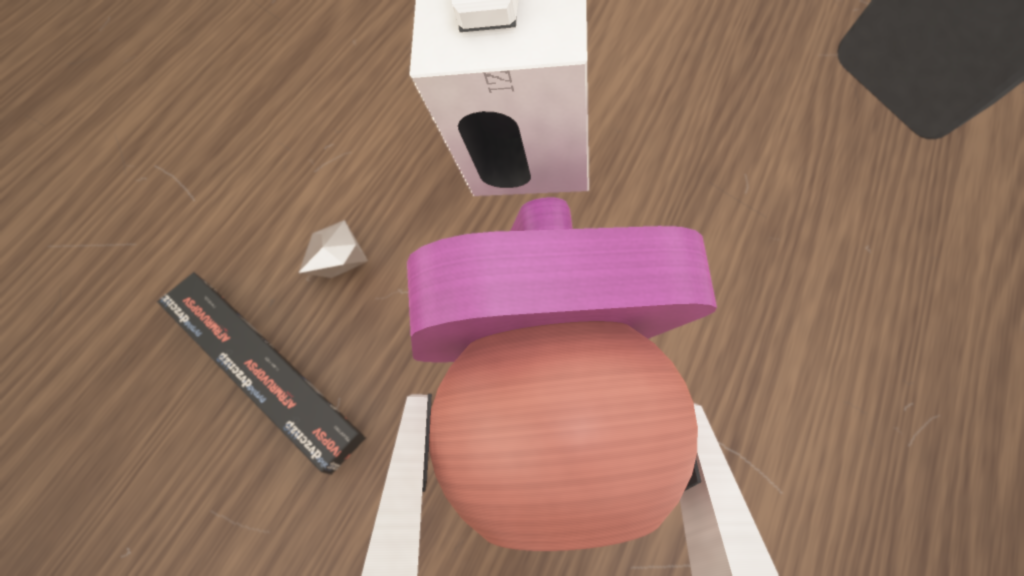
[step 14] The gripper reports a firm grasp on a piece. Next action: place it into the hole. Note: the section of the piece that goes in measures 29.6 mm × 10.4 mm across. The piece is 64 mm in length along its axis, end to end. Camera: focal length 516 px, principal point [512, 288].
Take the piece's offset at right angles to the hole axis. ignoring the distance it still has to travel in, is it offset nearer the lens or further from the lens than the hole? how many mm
further from the lens, 16.4 mm
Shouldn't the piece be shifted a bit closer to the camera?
Yes
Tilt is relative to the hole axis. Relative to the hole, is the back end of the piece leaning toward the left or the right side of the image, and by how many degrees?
Toward the right side, 7.0 degrees
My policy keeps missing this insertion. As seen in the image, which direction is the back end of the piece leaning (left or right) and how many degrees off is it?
Right, 7.0 degrees
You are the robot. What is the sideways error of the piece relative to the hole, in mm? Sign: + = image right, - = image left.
+8.1 mm
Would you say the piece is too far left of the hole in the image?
No
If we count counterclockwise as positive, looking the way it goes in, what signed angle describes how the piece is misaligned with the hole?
-18.4°
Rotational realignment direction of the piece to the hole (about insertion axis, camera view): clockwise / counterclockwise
counterclockwise
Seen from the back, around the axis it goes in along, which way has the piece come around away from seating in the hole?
Clockwise
